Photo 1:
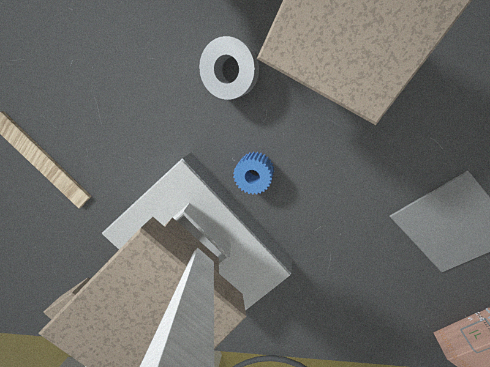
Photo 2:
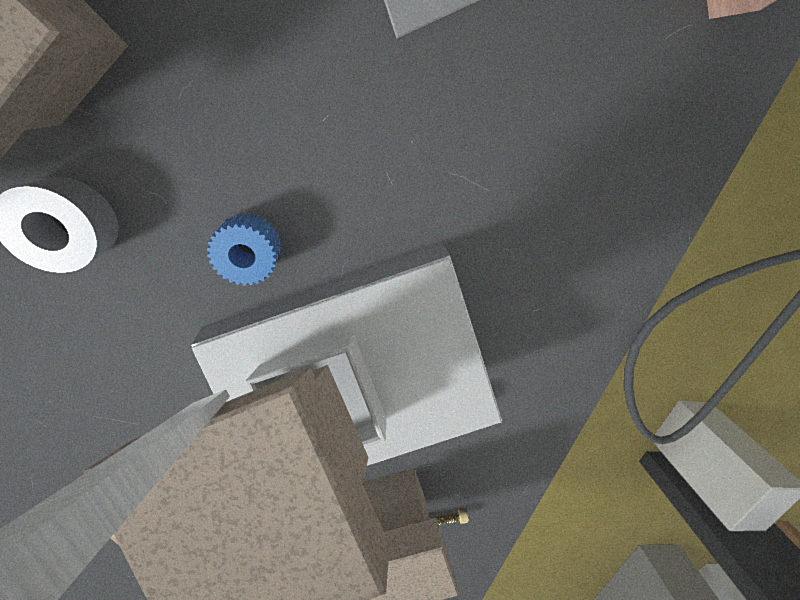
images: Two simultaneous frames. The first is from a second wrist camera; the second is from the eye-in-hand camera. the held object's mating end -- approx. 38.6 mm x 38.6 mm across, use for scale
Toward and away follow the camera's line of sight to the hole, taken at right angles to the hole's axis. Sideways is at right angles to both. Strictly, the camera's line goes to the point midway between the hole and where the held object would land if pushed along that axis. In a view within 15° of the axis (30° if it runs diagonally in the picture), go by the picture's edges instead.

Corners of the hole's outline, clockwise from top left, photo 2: (253, 384), (345, 353), (378, 437), (290, 466)
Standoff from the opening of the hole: 11.6 mm
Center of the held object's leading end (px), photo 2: (301, 430)

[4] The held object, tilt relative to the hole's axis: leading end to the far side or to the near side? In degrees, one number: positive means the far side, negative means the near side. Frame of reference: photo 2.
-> 4.7
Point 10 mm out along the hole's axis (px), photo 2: (312, 424)

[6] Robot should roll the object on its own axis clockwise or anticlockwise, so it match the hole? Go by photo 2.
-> clockwise
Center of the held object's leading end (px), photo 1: (174, 260)
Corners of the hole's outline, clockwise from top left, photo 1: (141, 253), (183, 216), (224, 257), (182, 291)

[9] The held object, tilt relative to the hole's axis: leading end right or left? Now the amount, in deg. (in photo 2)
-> 5.1 degrees right
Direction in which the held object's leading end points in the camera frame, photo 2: [0.03, -0.10, 0.99]

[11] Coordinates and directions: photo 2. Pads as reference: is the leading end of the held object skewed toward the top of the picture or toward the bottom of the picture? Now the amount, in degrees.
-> 6.9 degrees down
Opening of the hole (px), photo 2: (317, 411)
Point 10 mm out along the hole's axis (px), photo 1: (179, 263)
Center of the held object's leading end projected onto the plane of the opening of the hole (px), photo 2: (308, 414)
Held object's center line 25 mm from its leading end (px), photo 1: (165, 281)
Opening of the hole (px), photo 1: (183, 255)
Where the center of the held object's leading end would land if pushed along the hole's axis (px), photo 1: (179, 251)

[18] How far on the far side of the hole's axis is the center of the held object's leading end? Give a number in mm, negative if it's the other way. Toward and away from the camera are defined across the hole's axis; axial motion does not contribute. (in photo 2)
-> 2.7

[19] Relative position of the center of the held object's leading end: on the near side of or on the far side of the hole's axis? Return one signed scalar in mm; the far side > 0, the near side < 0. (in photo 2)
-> 2.7
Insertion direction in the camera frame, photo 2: [-0.02, -0.21, 0.98]
